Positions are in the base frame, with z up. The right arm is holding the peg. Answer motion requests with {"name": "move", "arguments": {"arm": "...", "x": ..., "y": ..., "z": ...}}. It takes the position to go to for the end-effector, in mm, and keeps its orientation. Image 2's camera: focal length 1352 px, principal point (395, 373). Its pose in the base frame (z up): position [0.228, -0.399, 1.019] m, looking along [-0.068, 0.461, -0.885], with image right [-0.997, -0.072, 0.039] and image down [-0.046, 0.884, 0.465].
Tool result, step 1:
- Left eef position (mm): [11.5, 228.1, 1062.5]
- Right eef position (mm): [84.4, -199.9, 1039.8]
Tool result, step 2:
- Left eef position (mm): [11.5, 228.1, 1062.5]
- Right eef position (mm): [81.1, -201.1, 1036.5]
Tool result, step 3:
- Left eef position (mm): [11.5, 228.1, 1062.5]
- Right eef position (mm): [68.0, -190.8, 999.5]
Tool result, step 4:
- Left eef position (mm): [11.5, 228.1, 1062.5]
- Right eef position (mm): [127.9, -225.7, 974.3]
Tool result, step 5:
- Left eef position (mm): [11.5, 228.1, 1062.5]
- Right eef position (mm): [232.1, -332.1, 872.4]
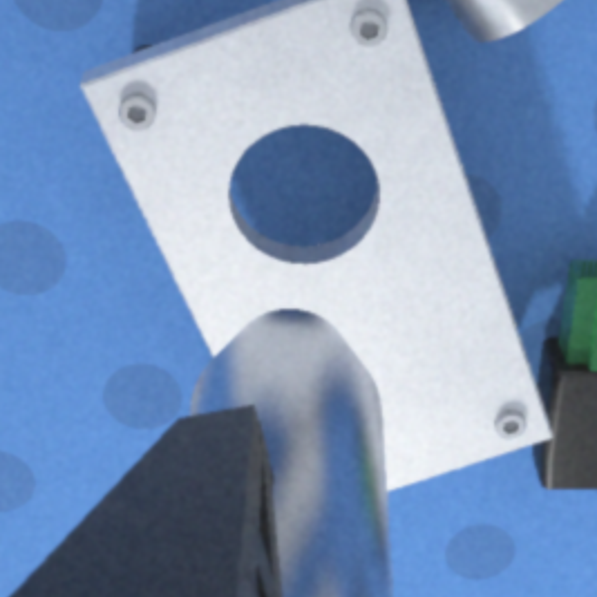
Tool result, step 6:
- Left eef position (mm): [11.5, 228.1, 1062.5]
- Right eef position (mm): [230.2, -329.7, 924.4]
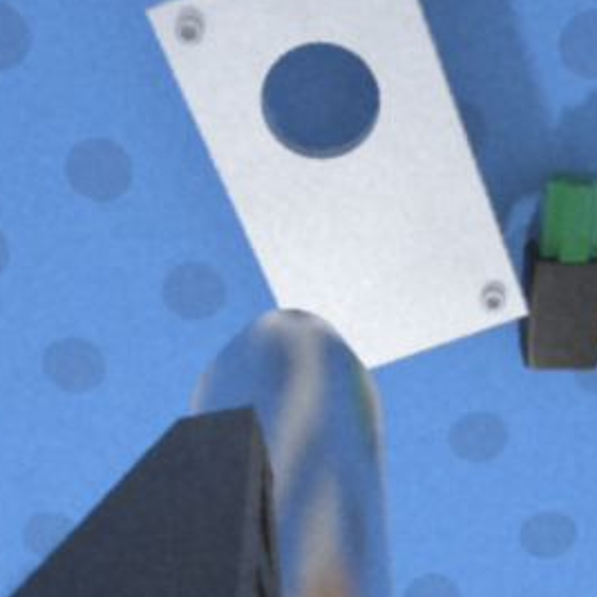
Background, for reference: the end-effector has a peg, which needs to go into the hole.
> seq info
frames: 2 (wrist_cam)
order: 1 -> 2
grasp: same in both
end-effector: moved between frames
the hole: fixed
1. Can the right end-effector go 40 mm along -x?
{"name": "move", "arguments": {"arm": "right", "x": 190.2, "y": -329.7, "z": 924.4}}
